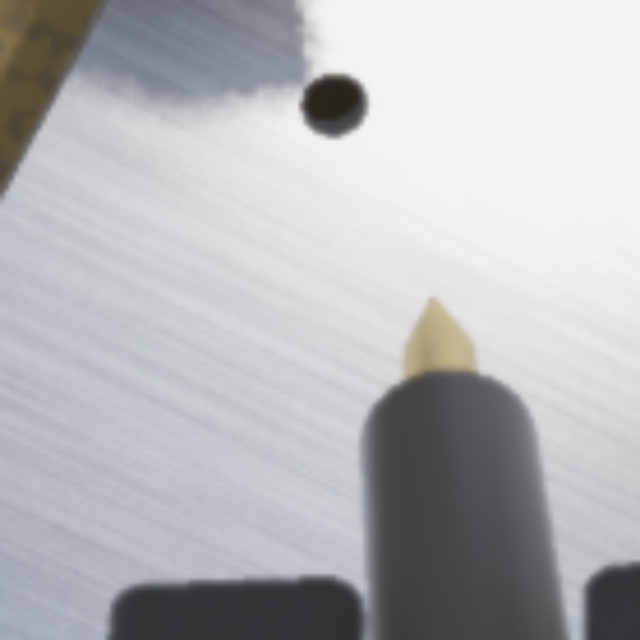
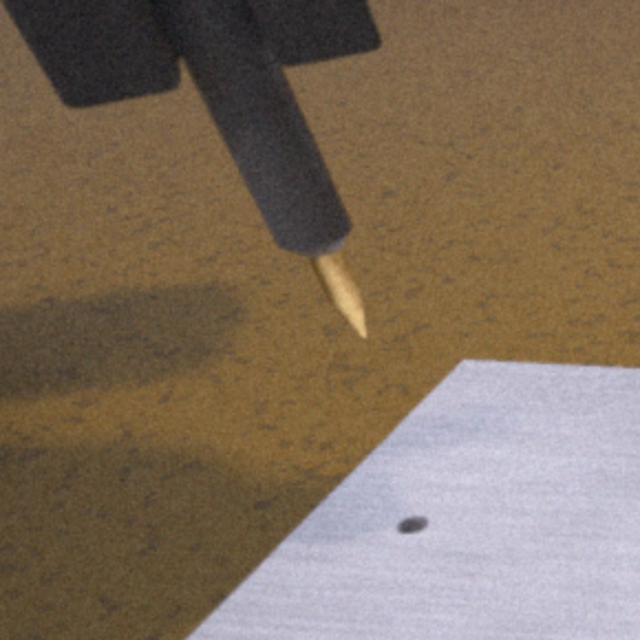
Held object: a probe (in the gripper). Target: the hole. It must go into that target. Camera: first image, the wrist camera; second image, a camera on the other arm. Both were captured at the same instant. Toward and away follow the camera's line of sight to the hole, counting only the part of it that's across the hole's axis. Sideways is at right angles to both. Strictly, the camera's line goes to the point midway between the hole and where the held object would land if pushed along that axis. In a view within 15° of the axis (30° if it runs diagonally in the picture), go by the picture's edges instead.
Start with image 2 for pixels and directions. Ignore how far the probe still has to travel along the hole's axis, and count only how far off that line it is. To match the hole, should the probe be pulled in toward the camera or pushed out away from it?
Pushed out
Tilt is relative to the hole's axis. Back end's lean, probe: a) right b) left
b
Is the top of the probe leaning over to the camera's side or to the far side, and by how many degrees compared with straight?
To the camera's side, 6 degrees.
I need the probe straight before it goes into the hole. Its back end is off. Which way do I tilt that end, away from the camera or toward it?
Away from the camera.
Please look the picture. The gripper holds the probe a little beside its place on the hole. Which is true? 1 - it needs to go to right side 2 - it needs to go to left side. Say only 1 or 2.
2
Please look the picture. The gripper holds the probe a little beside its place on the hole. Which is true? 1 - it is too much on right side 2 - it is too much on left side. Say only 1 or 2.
1
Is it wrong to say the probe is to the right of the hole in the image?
No
